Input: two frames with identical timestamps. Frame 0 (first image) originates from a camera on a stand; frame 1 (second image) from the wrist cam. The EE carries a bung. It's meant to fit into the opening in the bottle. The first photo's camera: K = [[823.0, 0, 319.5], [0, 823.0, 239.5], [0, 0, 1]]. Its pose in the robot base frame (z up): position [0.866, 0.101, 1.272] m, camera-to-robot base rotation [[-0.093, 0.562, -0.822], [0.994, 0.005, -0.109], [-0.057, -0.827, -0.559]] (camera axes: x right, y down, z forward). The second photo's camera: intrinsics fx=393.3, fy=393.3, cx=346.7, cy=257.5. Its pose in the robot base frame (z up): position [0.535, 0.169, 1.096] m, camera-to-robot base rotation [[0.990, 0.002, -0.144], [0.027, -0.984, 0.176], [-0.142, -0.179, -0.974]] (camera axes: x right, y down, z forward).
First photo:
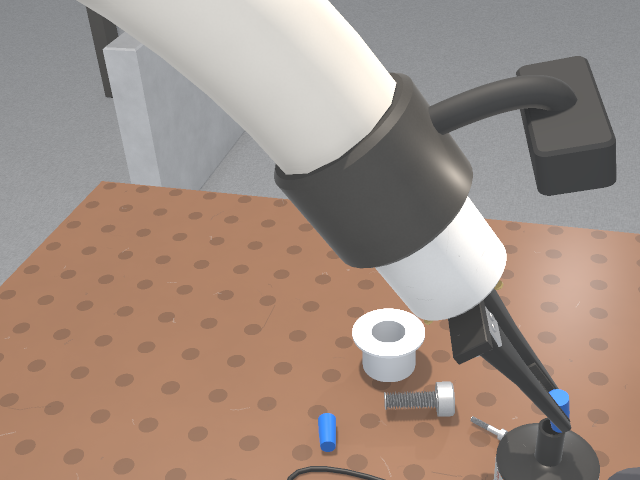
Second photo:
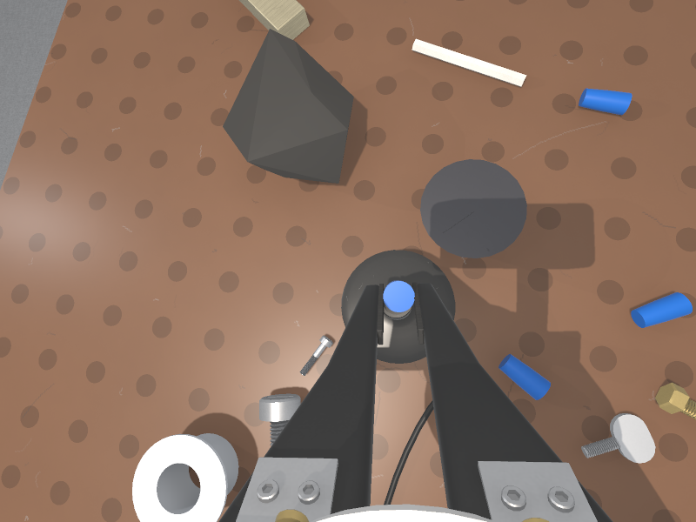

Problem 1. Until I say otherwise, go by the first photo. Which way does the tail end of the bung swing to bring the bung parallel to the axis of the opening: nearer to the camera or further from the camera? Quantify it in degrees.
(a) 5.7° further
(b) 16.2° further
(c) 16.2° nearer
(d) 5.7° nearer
a
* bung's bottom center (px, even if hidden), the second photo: (396, 291)
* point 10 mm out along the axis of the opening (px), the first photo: (554, 414)
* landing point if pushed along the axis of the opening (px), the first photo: (560, 427)
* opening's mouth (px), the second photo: (396, 301)
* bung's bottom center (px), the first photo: (560, 425)
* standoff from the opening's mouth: 2 mm
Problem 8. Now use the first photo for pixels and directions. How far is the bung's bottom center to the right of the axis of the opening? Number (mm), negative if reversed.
4
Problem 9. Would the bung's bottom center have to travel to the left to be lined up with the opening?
yes
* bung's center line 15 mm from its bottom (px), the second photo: (398, 294)
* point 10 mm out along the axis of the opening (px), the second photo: (395, 299)
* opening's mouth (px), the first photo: (552, 426)
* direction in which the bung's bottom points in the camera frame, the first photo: [0.23, 0.78, 0.58]
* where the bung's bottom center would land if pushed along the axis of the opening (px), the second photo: (396, 292)
